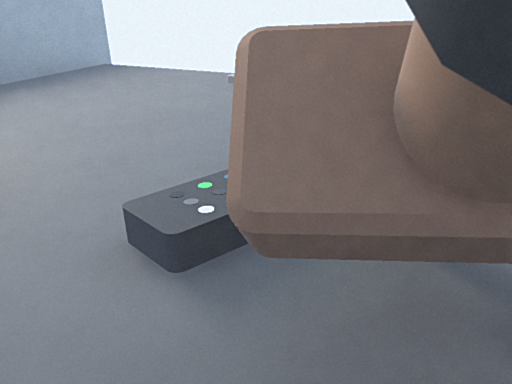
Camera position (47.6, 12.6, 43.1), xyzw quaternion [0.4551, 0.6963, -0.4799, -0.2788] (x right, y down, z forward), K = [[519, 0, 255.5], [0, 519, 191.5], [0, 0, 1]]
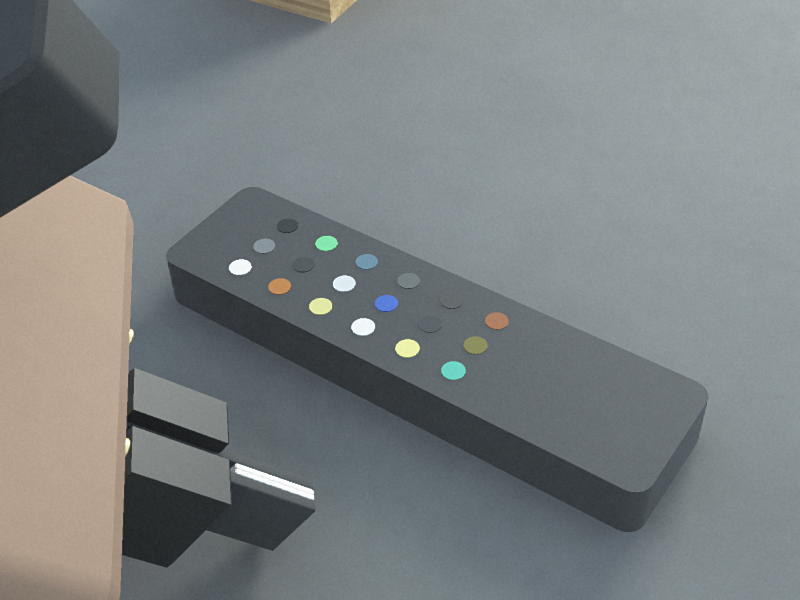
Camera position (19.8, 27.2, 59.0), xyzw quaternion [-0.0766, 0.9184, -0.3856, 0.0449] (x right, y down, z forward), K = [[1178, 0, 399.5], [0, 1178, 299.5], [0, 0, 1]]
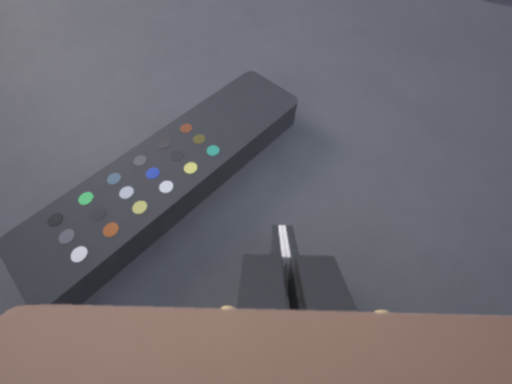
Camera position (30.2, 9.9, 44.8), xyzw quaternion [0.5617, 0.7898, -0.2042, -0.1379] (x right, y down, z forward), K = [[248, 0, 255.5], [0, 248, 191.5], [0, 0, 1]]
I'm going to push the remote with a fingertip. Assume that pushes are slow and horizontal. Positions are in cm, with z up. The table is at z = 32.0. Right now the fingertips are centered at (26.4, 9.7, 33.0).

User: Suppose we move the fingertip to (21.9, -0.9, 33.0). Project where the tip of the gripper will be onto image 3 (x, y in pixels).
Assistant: (142, 124)

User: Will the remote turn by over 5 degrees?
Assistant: Yes.

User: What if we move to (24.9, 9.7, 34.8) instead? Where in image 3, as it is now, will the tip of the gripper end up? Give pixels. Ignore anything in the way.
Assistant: (293, 199)

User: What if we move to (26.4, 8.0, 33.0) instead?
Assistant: (247, 232)
